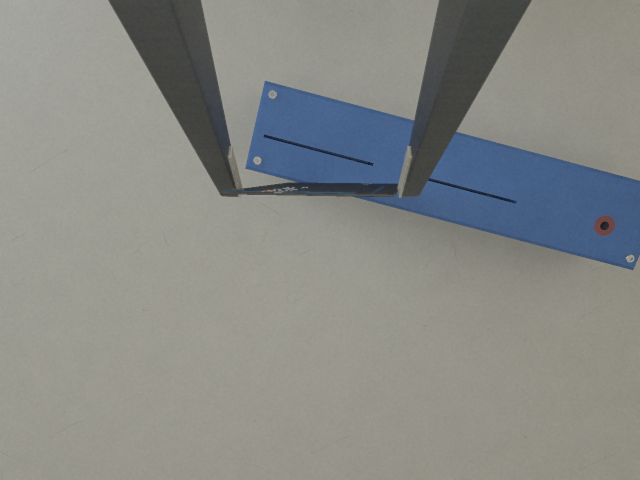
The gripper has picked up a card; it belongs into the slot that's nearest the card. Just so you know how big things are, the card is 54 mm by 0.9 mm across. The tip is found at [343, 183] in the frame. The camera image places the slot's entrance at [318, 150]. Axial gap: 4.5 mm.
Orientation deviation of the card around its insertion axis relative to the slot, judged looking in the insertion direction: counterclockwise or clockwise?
counterclockwise

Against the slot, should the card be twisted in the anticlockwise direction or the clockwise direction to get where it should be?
clockwise

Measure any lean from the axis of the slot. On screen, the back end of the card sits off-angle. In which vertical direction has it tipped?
Up

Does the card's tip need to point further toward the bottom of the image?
No

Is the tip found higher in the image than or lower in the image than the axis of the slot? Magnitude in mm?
lower, 15.8 mm

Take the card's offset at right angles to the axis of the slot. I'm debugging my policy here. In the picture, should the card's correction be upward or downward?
Upward

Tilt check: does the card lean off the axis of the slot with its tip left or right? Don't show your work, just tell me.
right

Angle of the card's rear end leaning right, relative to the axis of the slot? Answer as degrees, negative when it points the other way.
-9

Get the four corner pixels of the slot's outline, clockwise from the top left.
[266, 134], [371, 162], [370, 165], [265, 137]

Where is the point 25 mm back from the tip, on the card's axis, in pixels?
[335, 186]

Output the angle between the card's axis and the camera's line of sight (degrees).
8°

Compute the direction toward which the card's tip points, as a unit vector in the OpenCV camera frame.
[0.19, -0.15, 0.97]

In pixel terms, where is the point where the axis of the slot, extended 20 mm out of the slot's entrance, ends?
[317, 150]

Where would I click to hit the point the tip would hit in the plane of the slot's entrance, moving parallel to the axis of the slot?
[343, 183]

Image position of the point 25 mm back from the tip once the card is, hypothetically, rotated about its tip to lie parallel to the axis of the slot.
[345, 188]
